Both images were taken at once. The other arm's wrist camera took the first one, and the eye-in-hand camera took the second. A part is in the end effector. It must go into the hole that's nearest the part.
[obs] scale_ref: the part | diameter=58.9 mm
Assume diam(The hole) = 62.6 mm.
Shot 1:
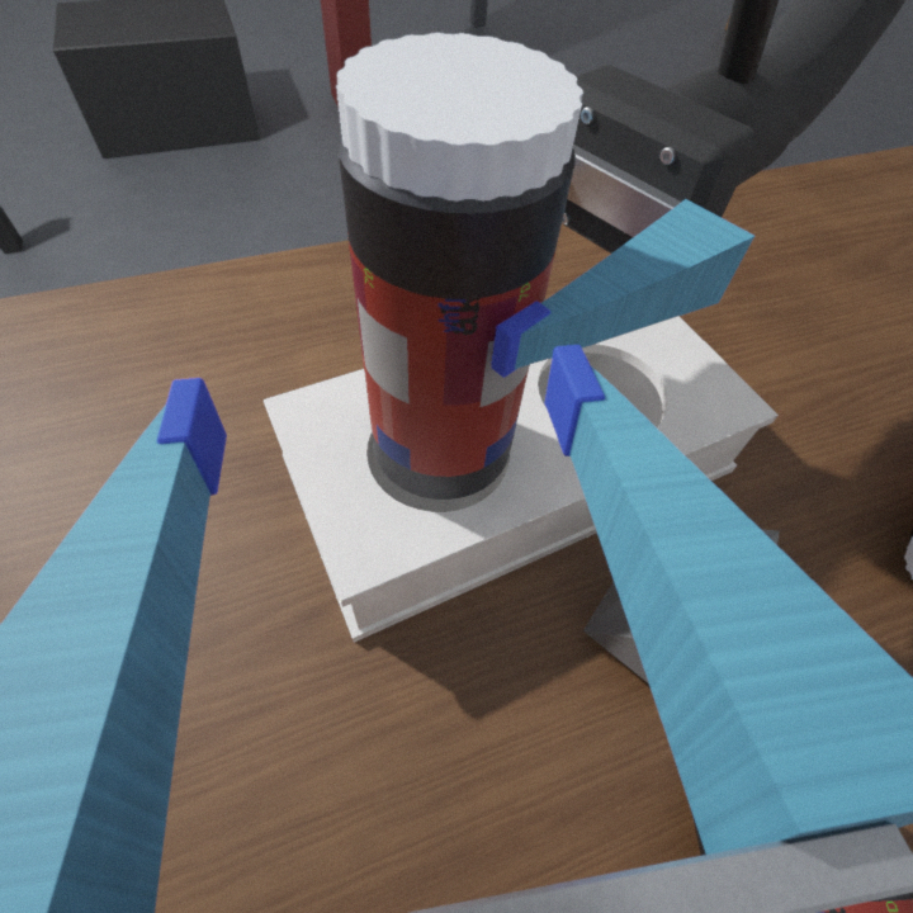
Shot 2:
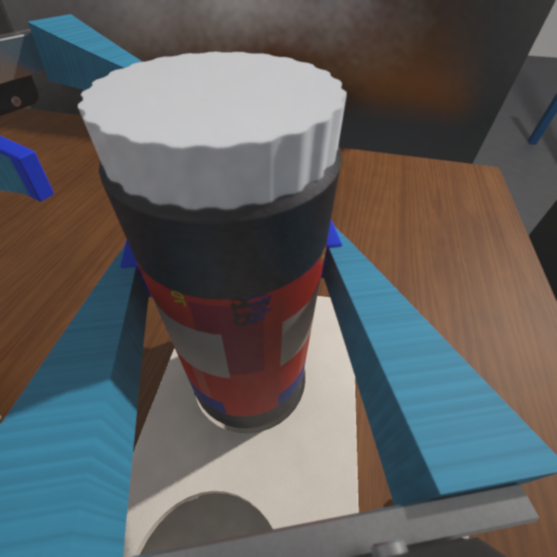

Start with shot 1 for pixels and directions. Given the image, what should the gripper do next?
Shift the part 0.0014 m to the left. Then slide it straight in.
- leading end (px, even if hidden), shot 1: [442, 443]
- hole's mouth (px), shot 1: [438, 449]
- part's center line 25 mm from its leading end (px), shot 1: [444, 405]
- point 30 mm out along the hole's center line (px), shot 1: [440, 405]
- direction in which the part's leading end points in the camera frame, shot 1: [-0.05, 0.57, 0.82]
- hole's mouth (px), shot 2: [249, 373]
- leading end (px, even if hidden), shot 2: [248, 372]
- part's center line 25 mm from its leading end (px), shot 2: [245, 349]
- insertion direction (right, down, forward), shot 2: [-0.01, 0.67, 0.74]
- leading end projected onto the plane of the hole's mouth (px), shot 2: [248, 375]
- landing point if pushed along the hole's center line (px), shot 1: [441, 449]
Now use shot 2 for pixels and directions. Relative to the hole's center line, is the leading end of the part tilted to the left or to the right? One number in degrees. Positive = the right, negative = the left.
0
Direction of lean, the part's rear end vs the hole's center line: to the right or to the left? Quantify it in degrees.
0 deg
